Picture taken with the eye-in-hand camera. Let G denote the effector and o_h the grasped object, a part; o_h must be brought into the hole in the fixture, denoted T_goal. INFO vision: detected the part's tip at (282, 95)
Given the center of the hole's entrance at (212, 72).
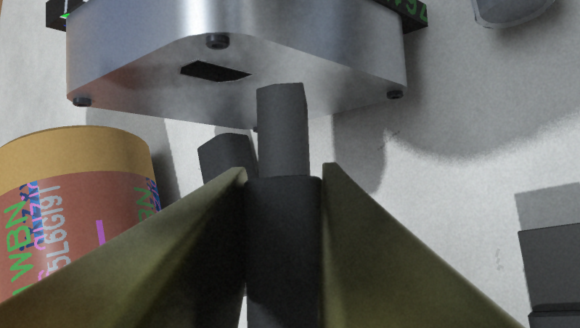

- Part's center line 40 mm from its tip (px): (289, 299)
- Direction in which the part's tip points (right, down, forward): [-0.04, -0.99, 0.16]
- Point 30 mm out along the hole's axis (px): (218, 207)
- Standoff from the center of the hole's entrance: 8.9 mm
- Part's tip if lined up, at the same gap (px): (214, 111)
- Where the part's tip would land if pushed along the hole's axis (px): (280, 52)

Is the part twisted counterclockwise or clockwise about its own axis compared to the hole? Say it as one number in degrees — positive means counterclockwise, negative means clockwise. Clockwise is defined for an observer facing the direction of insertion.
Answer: -38

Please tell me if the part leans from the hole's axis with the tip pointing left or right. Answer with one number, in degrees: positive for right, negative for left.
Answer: 1

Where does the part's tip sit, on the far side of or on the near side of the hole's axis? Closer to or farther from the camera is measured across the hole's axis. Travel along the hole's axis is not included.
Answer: Near side

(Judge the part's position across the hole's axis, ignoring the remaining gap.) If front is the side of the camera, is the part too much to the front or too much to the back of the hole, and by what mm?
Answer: Too much to the front, 11.9 mm.

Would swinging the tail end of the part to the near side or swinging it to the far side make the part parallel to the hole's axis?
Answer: Far side
